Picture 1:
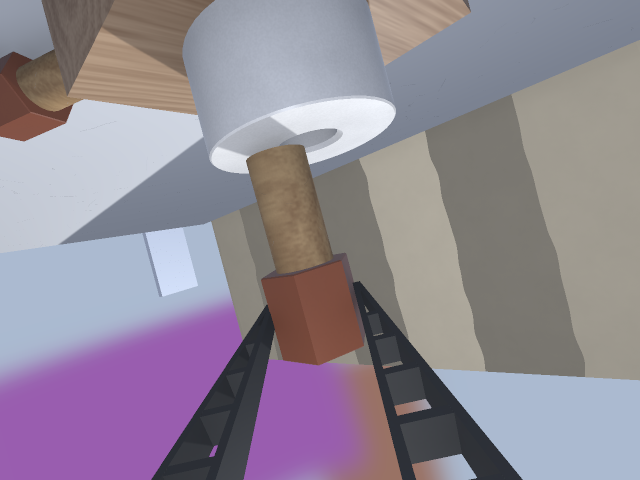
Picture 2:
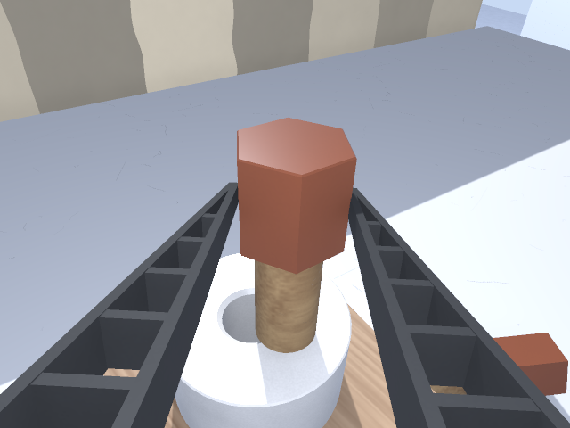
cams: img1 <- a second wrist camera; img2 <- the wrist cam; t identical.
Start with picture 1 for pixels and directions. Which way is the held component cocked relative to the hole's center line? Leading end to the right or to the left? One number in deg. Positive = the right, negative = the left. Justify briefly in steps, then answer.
Leading end at [275, 154]
50 mm back along its center line: [307, 272]
If it were straight, that would be at [306, 273]
The difference has a component of 0.4 px to the right
At about 2.43 px/mm, that's 0.4 / 2.43 = 0.2 mm
Its tail end leans asin(0.2 / 50) = 0° that way
=> 0
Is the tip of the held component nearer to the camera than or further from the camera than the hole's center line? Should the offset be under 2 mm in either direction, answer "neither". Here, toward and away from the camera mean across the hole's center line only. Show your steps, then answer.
Picture 1: leading end at [275, 154], hole at [309, 143]
Picture 2: leading end at [285, 327], hole at [252, 314]
Let g be the gap along the axis, d the offset away from picture 1's camera, and s the offset to the right in picture 1
s ≈ -15.0 mm
In picture 1 it looks 0.9 mm out along the axis: 0.96 g + 0.28 d + 0.02 s = 0.9
In picture 2 it looks -5.8 mm out along the axis: 0.63 g + 0.76 d + 0.16 s = -5.8
Solving: g = 3.4 mm, d = -7.3 mm
=> Nearer
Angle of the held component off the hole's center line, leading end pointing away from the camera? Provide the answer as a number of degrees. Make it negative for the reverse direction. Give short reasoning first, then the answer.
If it were straight, the held component would be seen about 74° from end-on
It's seen about 77° from end-on
Its tail end leans 77 - 74 = 3° further from the camera, so its leading end points nearer to the camera
=> -3
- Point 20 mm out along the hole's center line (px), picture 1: [321, 188]
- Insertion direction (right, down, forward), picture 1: [-0.25, -0.97, -0.01]
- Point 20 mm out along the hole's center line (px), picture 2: [251, 281]
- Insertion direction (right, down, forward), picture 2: [-0.03, 0.78, 0.62]
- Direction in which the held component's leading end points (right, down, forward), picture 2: [-0.03, 0.81, 0.58]
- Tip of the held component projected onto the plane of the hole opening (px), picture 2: [285, 332]
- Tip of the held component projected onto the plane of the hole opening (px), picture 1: [273, 147]
